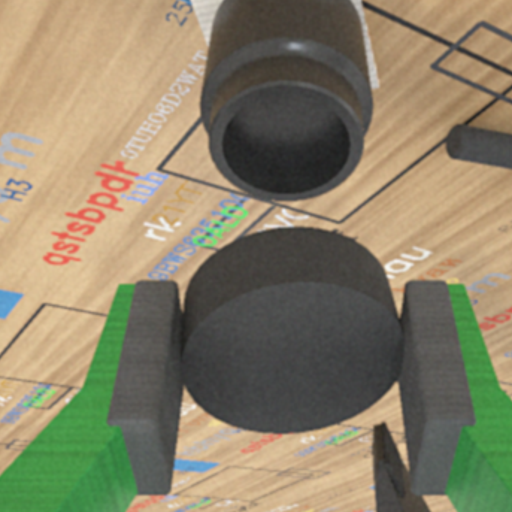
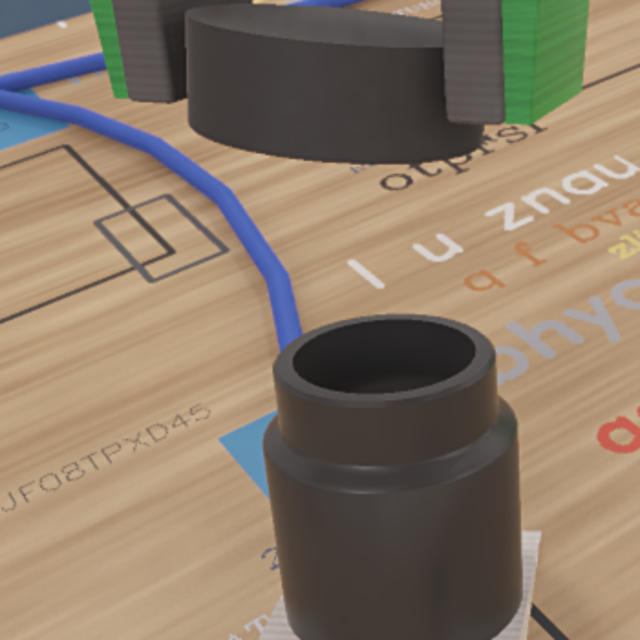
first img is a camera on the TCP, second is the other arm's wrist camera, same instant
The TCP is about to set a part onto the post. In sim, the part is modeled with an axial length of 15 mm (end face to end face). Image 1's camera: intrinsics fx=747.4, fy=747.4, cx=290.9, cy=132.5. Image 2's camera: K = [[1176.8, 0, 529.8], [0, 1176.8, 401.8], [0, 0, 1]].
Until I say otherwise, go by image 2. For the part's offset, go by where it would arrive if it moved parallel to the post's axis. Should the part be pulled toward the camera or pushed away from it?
pushed
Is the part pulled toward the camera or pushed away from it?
pulled
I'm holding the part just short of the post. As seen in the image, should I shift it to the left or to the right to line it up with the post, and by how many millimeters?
To the right, 4 mm
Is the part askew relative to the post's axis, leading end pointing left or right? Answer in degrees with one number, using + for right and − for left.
-7.2
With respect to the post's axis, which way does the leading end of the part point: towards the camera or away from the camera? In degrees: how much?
Towards, 1.8 degrees
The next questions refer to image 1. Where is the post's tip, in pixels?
(286, 147)
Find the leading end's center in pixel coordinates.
(287, 304)
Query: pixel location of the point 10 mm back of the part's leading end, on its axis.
(292, 344)
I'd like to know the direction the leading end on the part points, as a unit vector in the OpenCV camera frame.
[-0.09, -0.55, 0.83]
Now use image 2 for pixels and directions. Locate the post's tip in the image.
(384, 354)
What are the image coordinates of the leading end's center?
(338, 131)
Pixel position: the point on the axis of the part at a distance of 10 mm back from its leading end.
(340, 58)
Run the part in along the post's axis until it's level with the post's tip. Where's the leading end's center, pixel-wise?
(362, 376)
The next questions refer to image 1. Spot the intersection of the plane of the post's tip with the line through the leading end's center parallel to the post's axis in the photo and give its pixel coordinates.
(288, 175)
